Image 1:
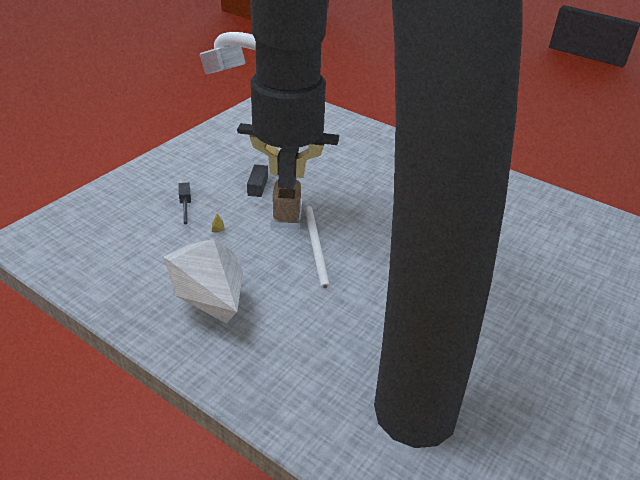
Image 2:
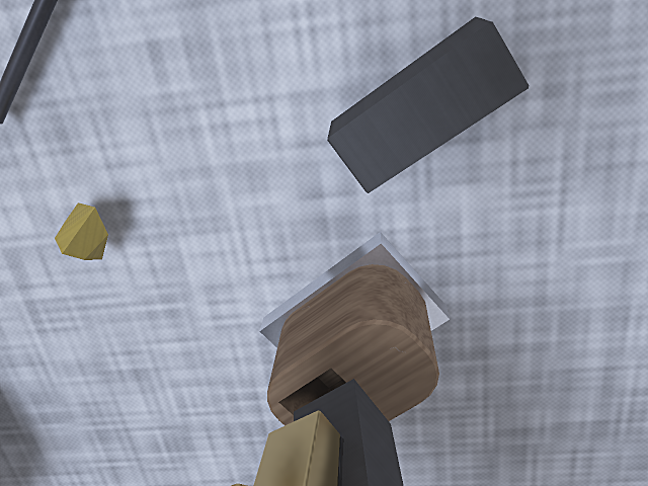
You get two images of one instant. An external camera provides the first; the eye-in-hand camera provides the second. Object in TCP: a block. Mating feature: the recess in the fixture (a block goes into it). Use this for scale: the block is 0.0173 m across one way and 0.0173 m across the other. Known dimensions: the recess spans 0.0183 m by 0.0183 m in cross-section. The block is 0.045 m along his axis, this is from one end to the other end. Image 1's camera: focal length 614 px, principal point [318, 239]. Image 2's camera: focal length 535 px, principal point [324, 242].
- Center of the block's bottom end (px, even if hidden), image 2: [342, 416]
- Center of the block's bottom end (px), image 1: [287, 185]
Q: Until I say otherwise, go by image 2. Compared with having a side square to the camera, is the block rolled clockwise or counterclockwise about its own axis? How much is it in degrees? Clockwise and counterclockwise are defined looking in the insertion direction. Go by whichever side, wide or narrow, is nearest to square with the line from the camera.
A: Counterclockwise, 28 degrees
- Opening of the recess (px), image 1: [286, 193]
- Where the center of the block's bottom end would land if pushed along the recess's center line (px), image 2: [343, 395]
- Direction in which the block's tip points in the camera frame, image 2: [-0.04, -0.42, 0.91]
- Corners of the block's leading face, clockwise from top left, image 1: [281, 180], [295, 182], [292, 189], [278, 187]
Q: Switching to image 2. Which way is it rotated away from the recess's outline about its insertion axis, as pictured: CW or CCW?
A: CW
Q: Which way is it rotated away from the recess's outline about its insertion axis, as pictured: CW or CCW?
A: CW
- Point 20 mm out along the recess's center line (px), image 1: [287, 178]
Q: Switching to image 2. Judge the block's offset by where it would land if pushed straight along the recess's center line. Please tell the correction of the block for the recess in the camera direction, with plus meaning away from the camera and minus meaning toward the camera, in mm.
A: +4 mm
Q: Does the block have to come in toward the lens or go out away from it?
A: out
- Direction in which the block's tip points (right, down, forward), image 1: [-0.09, 0.82, 0.56]
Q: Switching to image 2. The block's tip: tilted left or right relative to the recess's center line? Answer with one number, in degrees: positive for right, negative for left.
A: -6
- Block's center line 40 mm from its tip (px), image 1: [289, 152]
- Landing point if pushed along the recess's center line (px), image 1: [287, 190]
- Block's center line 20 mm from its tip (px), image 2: [349, 483]
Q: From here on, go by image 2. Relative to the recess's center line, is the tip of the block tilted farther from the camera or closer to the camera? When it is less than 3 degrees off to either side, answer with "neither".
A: neither
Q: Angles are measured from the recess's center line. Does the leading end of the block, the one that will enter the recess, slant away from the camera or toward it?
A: away
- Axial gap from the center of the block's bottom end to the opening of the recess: 7 mm
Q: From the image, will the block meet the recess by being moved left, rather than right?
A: Yes
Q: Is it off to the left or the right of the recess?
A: right
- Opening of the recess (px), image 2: [327, 406]
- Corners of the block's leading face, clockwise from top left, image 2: [296, 410], [353, 379], [388, 422], [333, 451]
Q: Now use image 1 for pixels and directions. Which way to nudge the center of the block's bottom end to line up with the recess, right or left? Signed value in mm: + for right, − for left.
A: 0
